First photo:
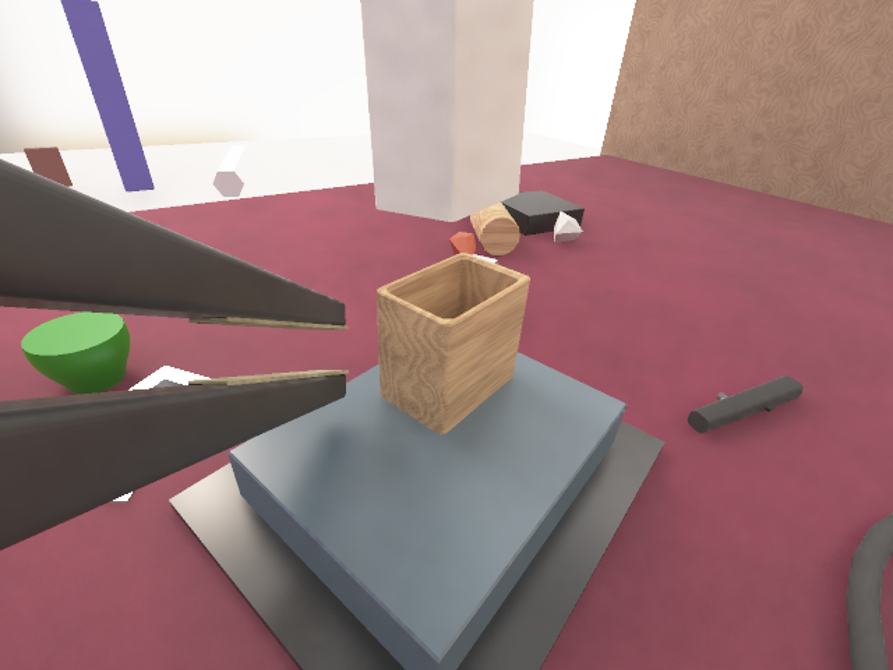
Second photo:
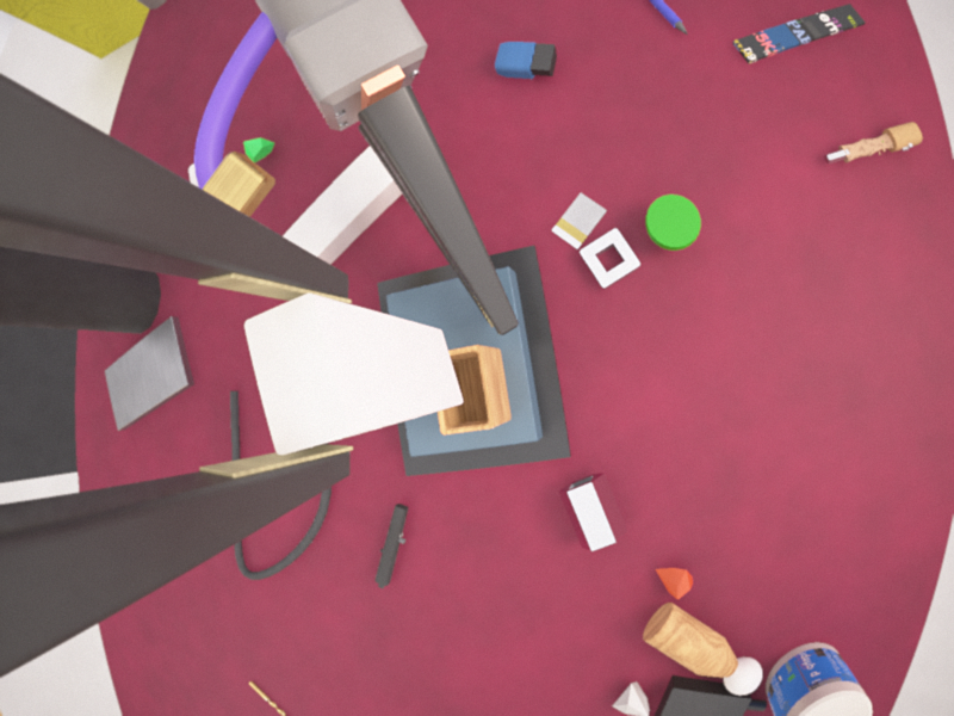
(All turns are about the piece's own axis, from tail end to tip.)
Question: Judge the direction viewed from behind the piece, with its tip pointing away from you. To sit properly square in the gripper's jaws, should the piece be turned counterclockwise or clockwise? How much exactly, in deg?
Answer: Clockwise, 16.6°
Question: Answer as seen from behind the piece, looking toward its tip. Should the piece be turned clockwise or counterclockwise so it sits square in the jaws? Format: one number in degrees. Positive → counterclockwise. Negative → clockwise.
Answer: -16.6
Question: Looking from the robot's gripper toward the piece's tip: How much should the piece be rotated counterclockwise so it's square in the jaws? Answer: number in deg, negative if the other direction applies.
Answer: -16.6
